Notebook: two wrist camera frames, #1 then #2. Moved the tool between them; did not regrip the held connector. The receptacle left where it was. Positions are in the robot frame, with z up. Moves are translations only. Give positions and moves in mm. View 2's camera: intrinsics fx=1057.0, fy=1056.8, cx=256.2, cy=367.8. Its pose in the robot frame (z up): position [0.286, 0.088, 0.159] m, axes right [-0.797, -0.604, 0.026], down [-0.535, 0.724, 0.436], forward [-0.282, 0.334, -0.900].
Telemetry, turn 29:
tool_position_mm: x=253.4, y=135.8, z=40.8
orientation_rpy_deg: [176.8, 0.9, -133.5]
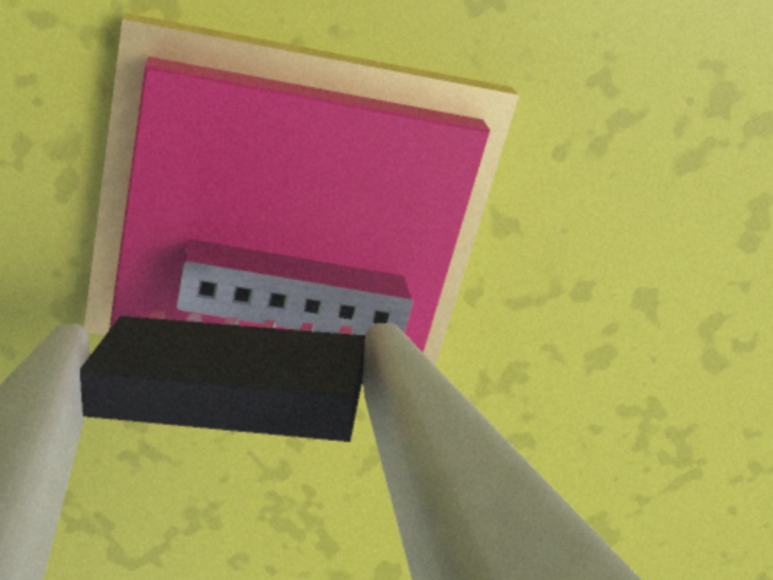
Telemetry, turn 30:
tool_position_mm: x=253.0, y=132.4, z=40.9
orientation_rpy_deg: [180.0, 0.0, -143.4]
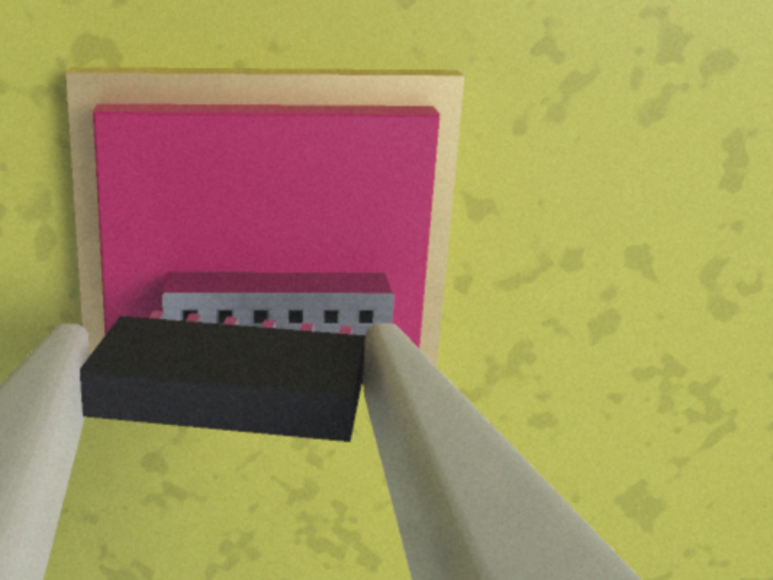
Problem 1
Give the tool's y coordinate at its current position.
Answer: 132.4
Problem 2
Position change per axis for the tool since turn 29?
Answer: x=-0.4, y=-3.4, z=0.1
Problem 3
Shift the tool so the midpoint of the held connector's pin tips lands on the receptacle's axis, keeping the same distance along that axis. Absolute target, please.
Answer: x=247.6, y=132.7, z=40.9
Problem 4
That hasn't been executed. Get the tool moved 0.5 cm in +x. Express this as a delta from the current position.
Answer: x=5.0, y=0.0, z=0.0
